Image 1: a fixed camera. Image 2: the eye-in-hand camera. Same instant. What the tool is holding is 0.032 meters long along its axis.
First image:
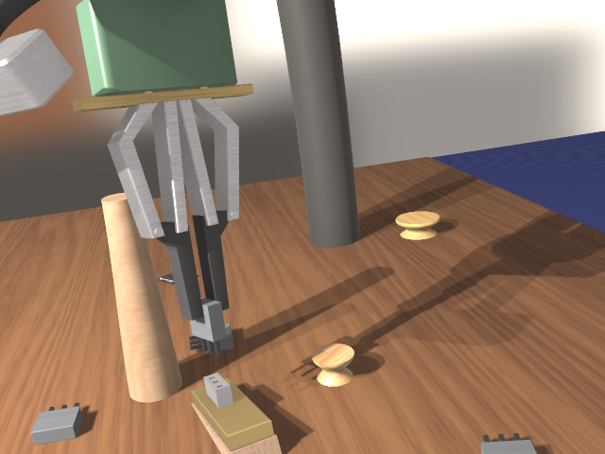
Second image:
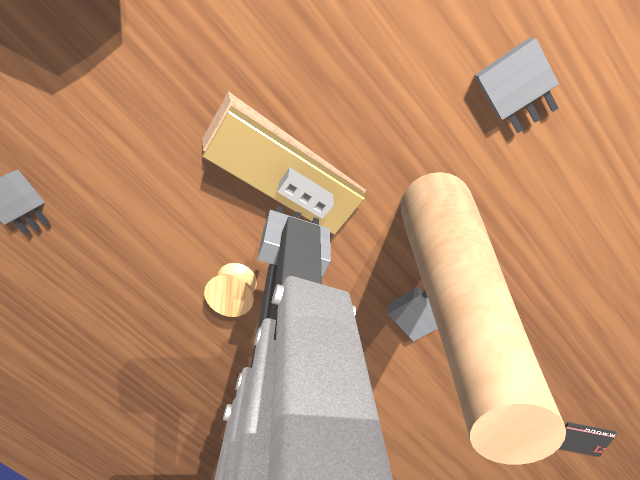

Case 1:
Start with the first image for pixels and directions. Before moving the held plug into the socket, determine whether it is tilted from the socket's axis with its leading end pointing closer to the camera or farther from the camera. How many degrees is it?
Closer, 1°
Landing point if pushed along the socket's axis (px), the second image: (299, 194)

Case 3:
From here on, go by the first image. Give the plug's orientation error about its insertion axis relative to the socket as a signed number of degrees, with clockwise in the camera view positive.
-14°

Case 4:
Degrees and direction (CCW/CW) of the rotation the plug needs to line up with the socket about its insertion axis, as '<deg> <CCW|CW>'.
14 CW

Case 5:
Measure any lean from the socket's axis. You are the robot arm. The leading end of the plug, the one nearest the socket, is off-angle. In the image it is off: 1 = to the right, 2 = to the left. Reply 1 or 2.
2

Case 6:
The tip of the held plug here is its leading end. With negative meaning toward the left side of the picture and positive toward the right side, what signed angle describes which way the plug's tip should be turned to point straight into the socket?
+2°
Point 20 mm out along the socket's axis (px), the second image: (304, 219)
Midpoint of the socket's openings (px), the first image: (216, 381)
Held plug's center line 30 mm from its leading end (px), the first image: (204, 304)
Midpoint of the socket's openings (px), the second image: (305, 198)
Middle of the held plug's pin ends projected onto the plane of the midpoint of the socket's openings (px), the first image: (218, 383)

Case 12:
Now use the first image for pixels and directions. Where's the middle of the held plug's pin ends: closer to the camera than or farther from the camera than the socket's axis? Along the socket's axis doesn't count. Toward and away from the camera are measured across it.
Closer

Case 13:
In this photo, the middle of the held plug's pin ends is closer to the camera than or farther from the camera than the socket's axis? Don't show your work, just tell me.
Closer

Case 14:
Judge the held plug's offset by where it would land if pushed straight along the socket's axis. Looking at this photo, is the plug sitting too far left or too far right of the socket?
It's sitting too far right.

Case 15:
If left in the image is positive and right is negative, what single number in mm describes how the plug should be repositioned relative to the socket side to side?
+0.8 mm
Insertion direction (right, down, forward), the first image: [0.16, 0.97, 0.18]
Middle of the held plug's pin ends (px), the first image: (212, 353)
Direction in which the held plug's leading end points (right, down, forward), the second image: [0.00, -0.57, 0.82]
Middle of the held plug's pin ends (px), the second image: (297, 214)
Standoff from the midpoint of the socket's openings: 19.2 mm

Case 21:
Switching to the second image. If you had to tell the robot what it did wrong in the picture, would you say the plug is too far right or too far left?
I'd say it's too far left.

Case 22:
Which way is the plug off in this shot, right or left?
It's off to the left.
